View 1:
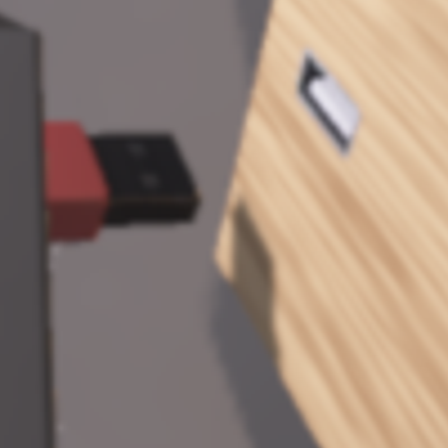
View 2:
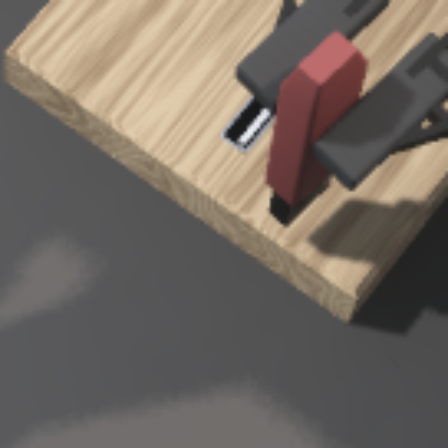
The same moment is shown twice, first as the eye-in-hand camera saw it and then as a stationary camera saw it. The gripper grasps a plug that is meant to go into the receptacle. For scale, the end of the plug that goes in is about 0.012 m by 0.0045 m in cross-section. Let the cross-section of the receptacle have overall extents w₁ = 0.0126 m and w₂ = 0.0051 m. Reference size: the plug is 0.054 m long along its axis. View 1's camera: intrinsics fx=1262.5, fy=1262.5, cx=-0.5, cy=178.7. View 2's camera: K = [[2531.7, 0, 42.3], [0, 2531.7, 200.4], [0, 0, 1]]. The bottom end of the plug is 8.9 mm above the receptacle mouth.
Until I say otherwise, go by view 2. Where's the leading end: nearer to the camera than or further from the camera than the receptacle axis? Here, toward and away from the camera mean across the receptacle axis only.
Nearer
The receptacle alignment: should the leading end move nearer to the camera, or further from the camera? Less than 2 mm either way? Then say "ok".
Further
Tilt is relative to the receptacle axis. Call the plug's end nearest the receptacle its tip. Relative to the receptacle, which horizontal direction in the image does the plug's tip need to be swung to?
Left
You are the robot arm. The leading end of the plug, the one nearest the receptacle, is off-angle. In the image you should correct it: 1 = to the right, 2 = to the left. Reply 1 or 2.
2
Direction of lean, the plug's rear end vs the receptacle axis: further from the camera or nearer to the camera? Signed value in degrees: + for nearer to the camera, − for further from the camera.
-1
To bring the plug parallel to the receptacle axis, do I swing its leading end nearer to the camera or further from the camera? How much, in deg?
Further, 1 deg
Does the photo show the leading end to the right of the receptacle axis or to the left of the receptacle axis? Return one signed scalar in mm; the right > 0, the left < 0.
+11.8
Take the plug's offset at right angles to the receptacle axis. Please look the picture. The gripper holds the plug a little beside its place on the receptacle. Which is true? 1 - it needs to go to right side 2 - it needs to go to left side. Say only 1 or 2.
2
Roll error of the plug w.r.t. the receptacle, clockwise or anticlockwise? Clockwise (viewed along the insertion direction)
Clockwise
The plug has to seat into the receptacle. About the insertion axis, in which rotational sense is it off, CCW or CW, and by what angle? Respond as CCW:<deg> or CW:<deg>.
CW:7
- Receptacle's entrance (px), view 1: [326, 102]
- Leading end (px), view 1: [183, 177]
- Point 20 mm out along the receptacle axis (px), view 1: [148, 112]
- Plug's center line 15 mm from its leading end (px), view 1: [64, 181]
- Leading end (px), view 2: [299, 198]
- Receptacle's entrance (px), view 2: [253, 118]
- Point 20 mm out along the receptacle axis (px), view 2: [265, 71]
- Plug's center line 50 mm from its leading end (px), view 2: [325, 68]
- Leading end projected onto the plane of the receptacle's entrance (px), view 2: [293, 218]
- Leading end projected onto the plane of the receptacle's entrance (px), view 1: [252, 172]
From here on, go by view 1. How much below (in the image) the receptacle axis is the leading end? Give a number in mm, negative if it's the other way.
+7.4
